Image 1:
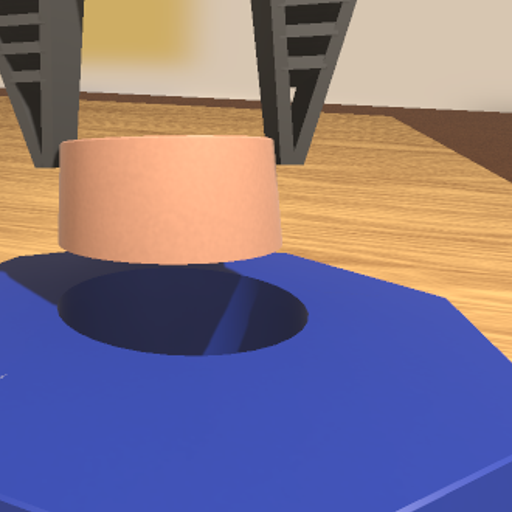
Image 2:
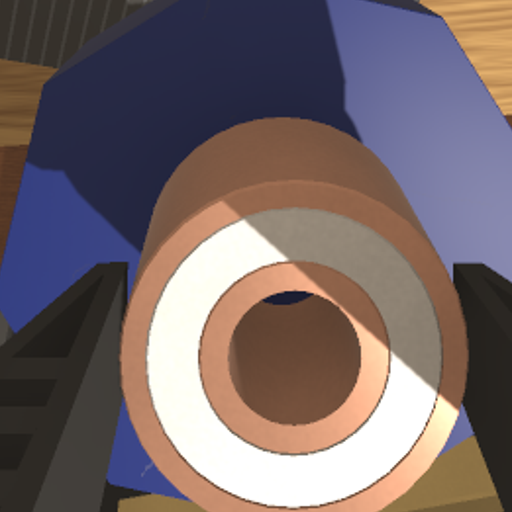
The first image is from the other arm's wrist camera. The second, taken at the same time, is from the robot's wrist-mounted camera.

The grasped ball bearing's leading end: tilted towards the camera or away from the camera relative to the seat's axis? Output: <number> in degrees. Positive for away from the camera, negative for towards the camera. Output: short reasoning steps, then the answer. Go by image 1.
If it were straight, the grasped ball bearing would be seen about 80° from end-on
It's seen about 80° from end-on
Its tail end leans 80 - 80 = 0°
Final answer: 0
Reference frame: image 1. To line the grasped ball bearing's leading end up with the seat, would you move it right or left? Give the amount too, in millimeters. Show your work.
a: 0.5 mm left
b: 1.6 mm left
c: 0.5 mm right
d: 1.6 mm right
Leading end at (167, 238), seat at (178, 299)
Gap along the axis ≈ 8.8 mm
Pushed straight in, it lands at (168, 290)
Its miss has a component of 9.0 px left
Scale that way ≈ 5.78 px/mm
Offset = 9.0 / 5.78 = 1.6 mm
Final answer: d
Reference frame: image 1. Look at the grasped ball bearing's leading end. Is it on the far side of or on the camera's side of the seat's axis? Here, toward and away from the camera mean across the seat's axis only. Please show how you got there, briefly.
Image 1: leading end at (167, 238), seat at (178, 299)
Image 2: leading end at (282, 253), seat at (288, 244)
Let g be the gap along the axis, d the offset away from image 1's camera, and s the offset to the right in image 1
s ≈ -1.6 mm
In image 1 it looks 9.8 mm out along the axis: 0.95 g + 0.3 d = 9.8
In image 2 it looks 1.0 mm out along the axis: 0.56 g - 0.82 d + 0.07 s = 1.0
Solving: g = 8.8 mm, d = 4.7 mm
Final answer: Far side
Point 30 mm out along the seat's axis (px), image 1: (172, 120)
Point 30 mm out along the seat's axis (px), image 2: (316, 434)
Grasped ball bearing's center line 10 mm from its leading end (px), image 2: (288, 306)
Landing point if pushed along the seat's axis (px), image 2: (277, 216)
